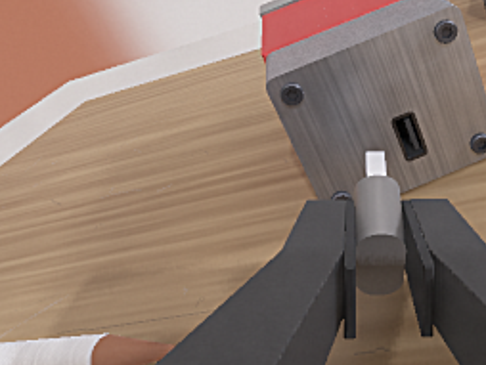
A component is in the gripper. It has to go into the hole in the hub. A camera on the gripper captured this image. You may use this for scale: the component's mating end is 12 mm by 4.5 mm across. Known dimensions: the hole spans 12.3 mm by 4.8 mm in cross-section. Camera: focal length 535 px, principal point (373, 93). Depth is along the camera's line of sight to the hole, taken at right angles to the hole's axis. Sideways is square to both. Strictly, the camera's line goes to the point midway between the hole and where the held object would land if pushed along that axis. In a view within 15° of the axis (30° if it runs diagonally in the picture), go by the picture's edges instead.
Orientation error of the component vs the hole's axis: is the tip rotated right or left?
Right
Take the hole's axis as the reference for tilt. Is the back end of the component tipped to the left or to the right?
left
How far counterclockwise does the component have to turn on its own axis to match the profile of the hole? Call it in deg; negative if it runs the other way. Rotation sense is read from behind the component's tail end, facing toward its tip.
20
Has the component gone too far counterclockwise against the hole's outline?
No
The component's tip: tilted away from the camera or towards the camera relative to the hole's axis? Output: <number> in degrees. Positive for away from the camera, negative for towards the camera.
-6
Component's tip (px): (374, 170)
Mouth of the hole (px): (409, 136)
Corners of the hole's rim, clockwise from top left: (394, 121), (411, 114), (424, 152), (408, 158)
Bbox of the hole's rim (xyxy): [394, 114, 424, 158]
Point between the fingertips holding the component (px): (377, 225)
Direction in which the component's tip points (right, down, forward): [-0.04, -0.52, 0.86]
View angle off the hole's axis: 29°
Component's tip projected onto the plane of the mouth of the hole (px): (366, 150)
